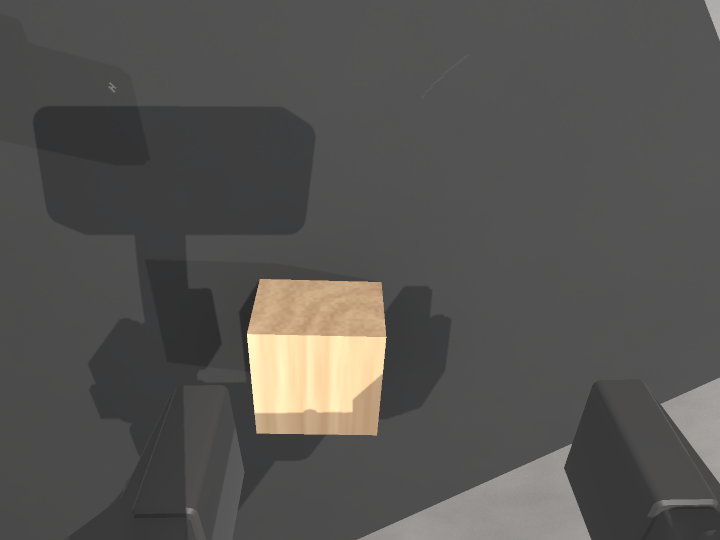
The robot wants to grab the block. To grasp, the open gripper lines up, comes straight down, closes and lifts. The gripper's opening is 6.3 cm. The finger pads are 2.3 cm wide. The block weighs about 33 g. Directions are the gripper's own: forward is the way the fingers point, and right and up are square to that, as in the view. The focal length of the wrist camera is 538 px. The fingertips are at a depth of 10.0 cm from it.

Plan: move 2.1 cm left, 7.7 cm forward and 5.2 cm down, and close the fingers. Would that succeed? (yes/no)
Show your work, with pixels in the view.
Open fingertips: (233, 352) and (410, 350)
Their height above the table: 0.9 cm
Way in: clear.
The fingers overlap it by 2.0 cm from their tips.
Width at the pads: 4.2 cm
Once gripped, the pads press on it head-on.
Weight: about 33 g
Center of mass: (318, 357), 0.2 cm horizontally from the middle of where it's gripped
The pads can hold that.
Answer: yes
